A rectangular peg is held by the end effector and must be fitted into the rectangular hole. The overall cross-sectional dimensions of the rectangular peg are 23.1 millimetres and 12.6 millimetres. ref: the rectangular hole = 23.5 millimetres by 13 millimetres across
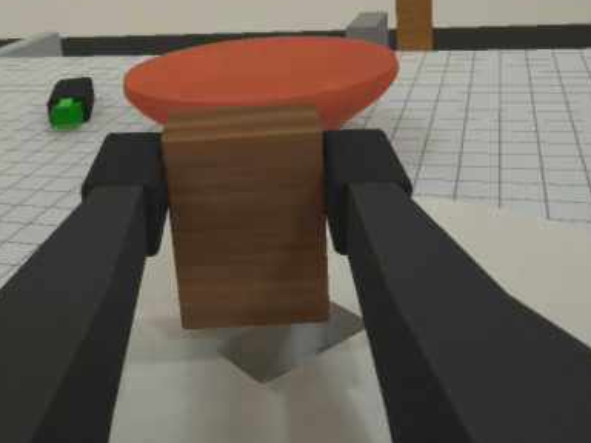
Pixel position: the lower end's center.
x=254, y=301
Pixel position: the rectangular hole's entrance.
x=293, y=335
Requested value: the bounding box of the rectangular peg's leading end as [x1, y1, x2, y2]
[181, 275, 330, 329]
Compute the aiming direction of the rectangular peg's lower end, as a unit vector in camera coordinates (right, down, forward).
[0.08, 0.94, 0.32]
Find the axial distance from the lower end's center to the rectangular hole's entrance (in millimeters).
6 mm
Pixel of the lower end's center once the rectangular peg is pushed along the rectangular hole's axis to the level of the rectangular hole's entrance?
x=257, y=335
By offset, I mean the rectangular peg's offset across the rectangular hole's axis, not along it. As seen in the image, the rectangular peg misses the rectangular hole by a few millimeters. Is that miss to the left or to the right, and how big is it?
To the left, 6 mm
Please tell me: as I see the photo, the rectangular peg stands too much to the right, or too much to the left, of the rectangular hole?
Too much to the left
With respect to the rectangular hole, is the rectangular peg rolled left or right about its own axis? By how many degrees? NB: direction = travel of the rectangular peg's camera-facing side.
left, 37.2 deg
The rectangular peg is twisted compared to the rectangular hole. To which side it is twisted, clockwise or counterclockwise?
Clockwise
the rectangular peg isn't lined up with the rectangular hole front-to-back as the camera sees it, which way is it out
back, away from the camera
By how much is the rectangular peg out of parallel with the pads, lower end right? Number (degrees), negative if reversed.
3.1
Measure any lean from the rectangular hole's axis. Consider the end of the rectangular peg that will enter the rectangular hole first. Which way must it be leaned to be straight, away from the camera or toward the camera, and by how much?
Toward the camera, 4.6°
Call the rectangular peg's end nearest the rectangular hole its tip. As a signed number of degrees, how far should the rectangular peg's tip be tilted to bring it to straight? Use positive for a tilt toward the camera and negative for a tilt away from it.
+4.6°
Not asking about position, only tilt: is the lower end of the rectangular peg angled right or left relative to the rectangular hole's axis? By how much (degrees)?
left, 0.8 deg
